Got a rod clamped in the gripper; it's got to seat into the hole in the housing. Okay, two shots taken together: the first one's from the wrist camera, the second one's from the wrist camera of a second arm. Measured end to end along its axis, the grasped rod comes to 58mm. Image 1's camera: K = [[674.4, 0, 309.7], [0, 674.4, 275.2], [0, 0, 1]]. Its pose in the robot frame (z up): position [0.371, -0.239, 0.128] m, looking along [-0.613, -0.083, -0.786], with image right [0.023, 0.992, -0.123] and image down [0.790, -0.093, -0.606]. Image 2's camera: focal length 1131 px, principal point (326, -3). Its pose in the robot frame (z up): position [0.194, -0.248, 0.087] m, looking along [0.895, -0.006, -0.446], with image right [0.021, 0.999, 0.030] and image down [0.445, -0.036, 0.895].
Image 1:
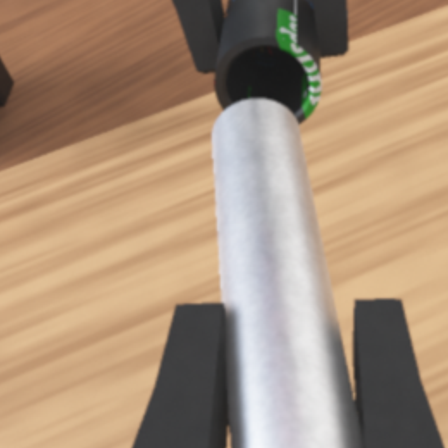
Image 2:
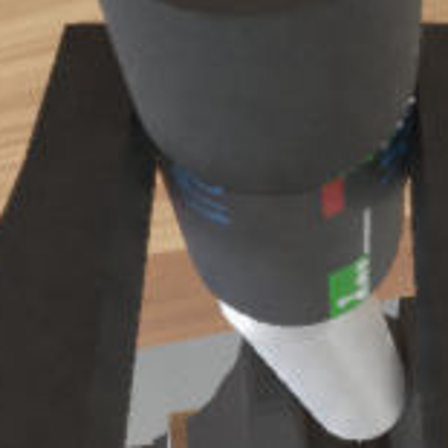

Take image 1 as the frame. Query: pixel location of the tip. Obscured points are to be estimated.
(255, 130)

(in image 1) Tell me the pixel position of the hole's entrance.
(267, 87)

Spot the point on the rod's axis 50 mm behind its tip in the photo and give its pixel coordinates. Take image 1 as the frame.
(294, 430)

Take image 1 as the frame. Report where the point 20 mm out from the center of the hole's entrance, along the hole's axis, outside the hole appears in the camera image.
(262, 163)

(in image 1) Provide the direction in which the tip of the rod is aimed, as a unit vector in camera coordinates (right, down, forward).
[-0.13, -0.74, 0.66]

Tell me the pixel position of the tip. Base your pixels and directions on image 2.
(282, 263)

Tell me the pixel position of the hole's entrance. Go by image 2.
(293, 217)

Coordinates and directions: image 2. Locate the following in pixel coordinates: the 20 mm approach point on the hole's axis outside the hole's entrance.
(304, 299)

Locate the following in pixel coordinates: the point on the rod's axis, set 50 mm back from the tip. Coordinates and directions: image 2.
(351, 377)

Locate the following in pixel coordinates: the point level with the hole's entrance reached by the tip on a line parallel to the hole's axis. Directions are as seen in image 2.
(274, 214)

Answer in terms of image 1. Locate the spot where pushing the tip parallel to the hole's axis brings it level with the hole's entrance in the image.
(258, 90)

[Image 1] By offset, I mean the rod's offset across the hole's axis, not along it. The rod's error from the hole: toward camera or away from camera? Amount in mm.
Away from camera, 0.7 mm.

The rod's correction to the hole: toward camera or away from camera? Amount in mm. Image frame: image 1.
Toward camera, 0.7 mm.

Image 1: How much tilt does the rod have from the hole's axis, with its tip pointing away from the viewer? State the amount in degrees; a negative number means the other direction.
-2

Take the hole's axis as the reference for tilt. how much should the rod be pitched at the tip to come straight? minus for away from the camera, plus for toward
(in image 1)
-2°

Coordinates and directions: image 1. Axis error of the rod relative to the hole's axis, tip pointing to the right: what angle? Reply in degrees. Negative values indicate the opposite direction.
-7

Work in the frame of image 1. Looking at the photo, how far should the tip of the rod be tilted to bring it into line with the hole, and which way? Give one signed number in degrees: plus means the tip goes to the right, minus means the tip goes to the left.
7°

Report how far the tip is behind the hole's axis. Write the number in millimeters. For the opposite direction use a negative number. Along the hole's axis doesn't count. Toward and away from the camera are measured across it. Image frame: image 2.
0.5

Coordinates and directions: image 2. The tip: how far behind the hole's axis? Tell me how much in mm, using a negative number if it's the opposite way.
0.5

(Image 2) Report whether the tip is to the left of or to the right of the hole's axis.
Left
